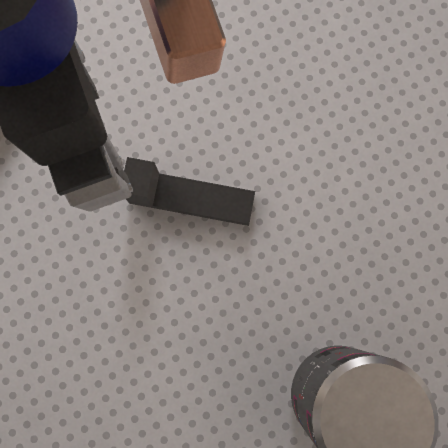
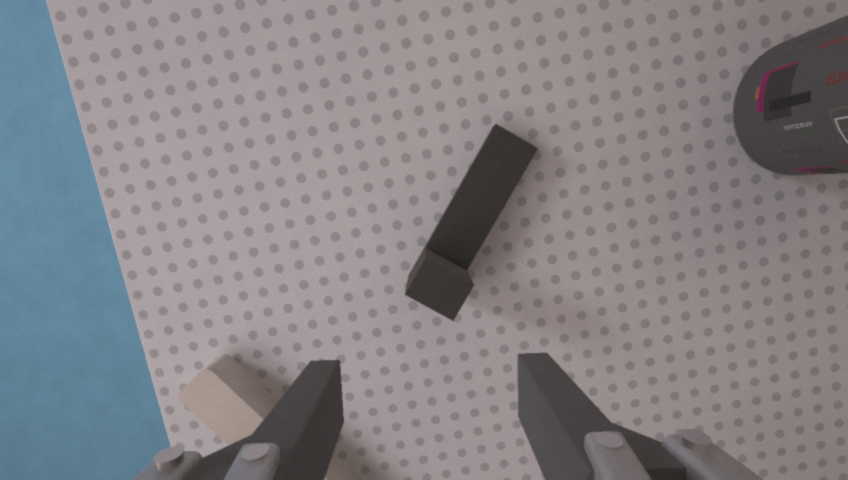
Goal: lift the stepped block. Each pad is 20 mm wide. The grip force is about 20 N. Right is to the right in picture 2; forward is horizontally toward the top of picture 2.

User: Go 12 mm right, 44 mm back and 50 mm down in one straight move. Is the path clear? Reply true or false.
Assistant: true
